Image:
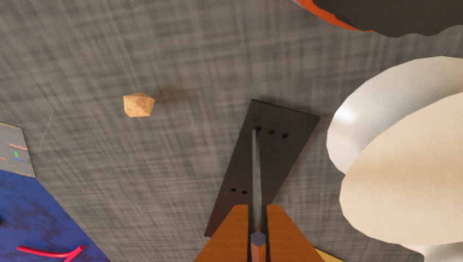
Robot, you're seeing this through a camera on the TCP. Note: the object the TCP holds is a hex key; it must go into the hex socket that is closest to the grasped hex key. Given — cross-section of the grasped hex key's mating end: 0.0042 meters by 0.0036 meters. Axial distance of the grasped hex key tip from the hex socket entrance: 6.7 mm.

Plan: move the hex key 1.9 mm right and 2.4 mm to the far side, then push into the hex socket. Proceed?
Not yet. Tilt the hex key's back end 3.3° to the near side, pivoting on its tip. Twist it 19.4° clockwise, as seen from its back end. Then make that move, and slide it straight in.

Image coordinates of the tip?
[255, 131]

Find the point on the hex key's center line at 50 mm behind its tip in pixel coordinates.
[257, 202]

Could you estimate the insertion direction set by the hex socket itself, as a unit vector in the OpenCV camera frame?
[0.07, -0.56, 0.82]

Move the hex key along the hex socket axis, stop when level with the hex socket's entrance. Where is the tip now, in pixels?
[255, 125]
